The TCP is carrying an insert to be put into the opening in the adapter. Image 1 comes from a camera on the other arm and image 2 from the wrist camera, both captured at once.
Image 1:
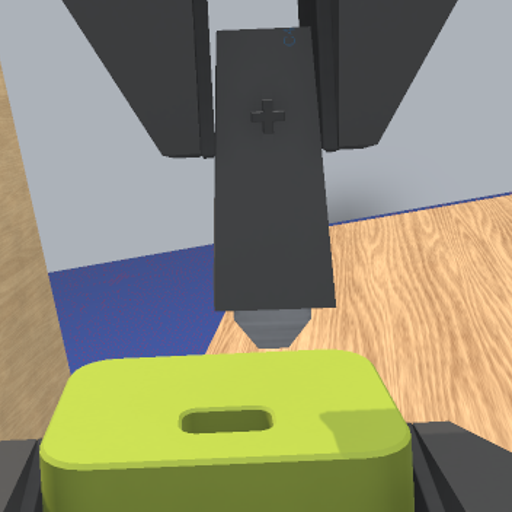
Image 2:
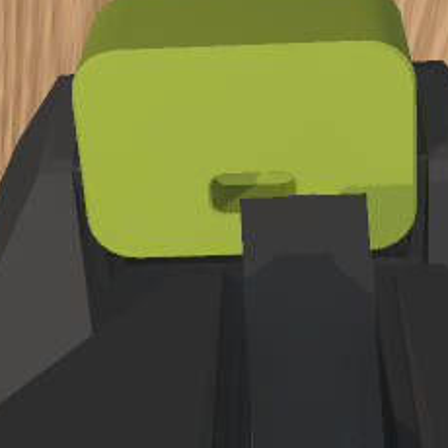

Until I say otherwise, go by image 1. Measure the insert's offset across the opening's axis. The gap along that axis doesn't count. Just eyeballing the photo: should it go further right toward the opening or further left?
It should go further left.
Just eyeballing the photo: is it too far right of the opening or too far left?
It's too far right.
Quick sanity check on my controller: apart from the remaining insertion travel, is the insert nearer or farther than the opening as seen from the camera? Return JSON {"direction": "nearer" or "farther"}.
{"direction": "farther"}
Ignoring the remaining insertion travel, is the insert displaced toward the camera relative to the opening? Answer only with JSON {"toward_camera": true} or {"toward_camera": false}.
{"toward_camera": false}
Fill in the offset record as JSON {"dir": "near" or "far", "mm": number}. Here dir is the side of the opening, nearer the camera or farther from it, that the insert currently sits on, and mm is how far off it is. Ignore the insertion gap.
{"dir": "far", "mm": 4.4}
